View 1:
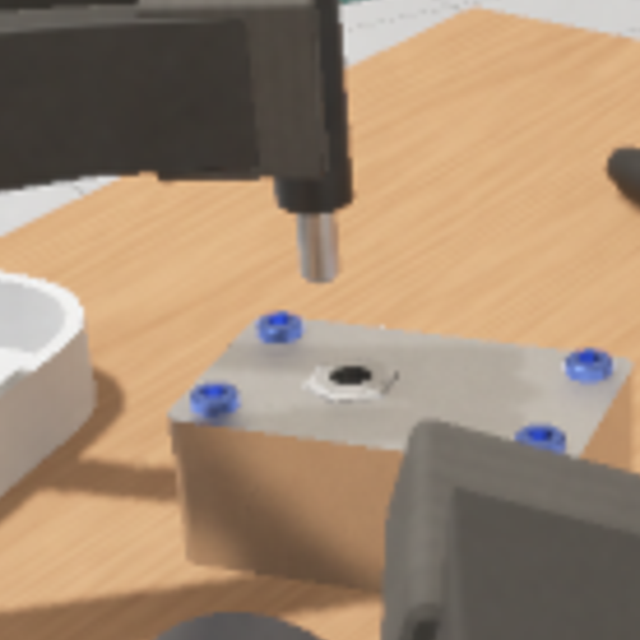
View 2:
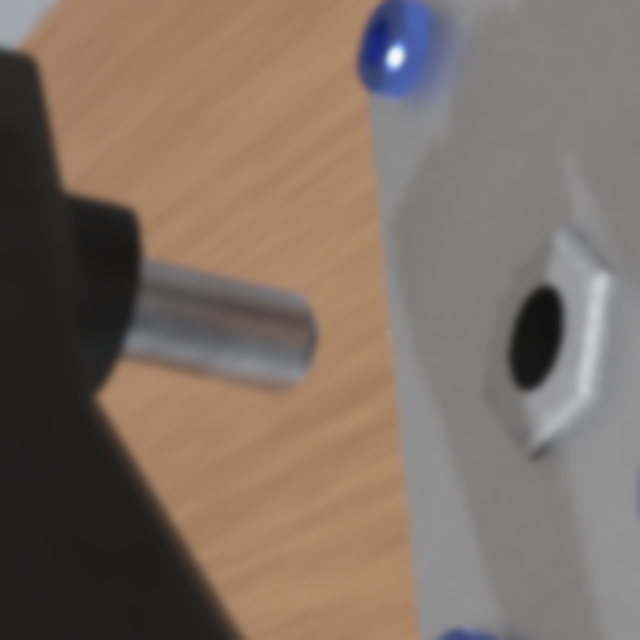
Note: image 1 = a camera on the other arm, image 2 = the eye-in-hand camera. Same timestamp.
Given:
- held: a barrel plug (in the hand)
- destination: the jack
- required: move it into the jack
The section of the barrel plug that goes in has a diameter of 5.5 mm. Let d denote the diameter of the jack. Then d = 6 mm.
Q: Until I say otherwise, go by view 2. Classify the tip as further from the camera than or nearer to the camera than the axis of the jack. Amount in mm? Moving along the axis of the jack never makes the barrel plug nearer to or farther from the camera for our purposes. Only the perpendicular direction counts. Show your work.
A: View 2: tip at (301, 347), jack at (537, 338)
View 1: tip at (321, 278), jack at (350, 376)
Let g be the gap along the axis, d the offset away from view 2's camera, and s the offset downward in view 2
s ≈ 3.3 mm
In view 2 it looks 11.4 mm out along the axis: 0.89 g + 0.45 d - 0.01 s = 11.4
In view 1 it looks -3.0 mm across the axis (right is positive): 0.87 d - 0.48 s = -3.0
Solving: g = 13.7 mm, d = -1.6 mm
Answer: Nearer, 1.6 mm

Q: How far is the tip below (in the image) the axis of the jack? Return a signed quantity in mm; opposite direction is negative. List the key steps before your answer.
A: Tip at (301, 347), jack at (537, 338)
Gap along the axis ≈ 13.6 mm
Pushed straight in, it lands at (538, 400)
Its miss has a component of 60.7 px toward the bottom of the picture
Scale that way ≈ 18.6 px/mm
Offset = 60.7 / 18.6 = 3.3 mm
Answer: 3.3
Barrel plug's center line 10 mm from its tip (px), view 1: (315, 206)
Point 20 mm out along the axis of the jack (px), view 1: (340, 238)
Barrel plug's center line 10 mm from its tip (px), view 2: (122, 306)
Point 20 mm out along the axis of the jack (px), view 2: (191, 258)
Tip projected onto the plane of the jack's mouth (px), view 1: (328, 370)

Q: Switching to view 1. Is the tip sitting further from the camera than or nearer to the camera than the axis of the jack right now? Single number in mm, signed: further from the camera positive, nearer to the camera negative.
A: 2.1
